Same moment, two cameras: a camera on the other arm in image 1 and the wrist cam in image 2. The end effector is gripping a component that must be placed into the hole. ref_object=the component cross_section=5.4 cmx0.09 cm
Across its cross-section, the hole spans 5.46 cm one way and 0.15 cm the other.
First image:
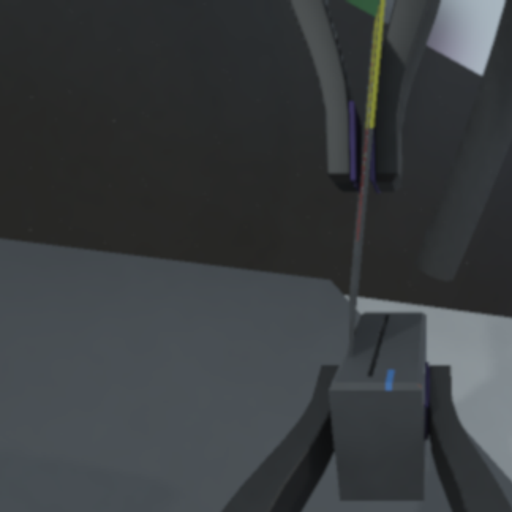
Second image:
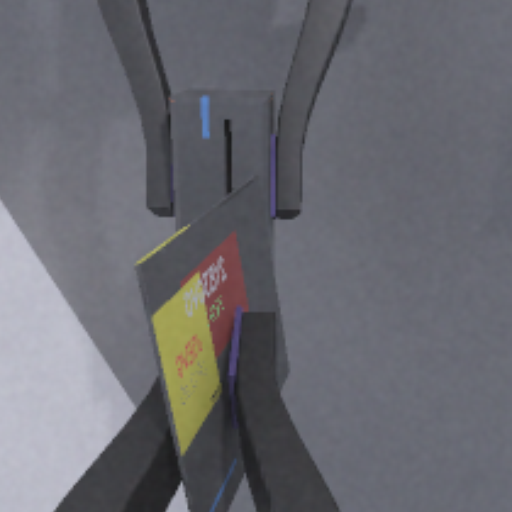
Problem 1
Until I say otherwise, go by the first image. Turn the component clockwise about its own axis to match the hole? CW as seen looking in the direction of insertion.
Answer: yes

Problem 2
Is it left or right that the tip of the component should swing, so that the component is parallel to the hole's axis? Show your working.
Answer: Tip at (350,326)
50 mm back along its center line: (364,166)
If it were straight, that would be at (337,164)
The difference has a component of 26.6 px right
At about 3.43 px/mm, that's 26.6 / 3.43 = 7.8 mm
Its rear end leans asin(7.8 / 50) = 9° that way, so its tip points left
Answer: right

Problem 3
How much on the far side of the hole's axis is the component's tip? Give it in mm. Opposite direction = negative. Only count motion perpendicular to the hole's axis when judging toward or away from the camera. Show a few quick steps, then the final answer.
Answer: The first image: tip at (350,326), hole at (379,340)
The second image: tip at (273,276), hole at (230,229)
Let g be the gap along the axis, d the offset away from the first image's camera, and s the offset to the right in the first image
s ≈ -9.2 mm
In the first image it looks 5.1 mm out along the axis: 0.94 g + 0.34 d + 0.01 s = 5.1
In the second image it looks 7.0 mm out along the axis: 0.23 g + 0.83 d + 0.5 s = 7.0
Solving: g = 0.5 mm, d = 13.8 mm
Answer: +13.8

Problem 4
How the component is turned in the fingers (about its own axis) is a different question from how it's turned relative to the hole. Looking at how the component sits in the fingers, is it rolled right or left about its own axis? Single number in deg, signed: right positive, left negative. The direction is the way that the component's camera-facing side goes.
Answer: +9

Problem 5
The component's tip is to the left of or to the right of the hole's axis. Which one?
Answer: left

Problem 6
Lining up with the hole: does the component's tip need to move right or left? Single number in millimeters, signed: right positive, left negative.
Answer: +9.2
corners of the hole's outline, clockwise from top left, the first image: (384,315), (389,315), (372,375), (367,375)
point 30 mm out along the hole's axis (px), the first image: (374,243)
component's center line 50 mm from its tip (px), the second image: (226,345)
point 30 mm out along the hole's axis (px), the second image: (218,258)
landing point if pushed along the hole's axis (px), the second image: (273,276)
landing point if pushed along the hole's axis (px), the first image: (350,328)

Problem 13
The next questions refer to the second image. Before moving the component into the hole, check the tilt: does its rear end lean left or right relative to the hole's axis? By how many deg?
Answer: left, 9°

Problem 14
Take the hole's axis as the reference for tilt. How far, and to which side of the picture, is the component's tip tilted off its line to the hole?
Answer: 9° to the right

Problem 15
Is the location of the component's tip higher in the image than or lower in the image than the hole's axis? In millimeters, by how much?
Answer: lower, 12.6 mm
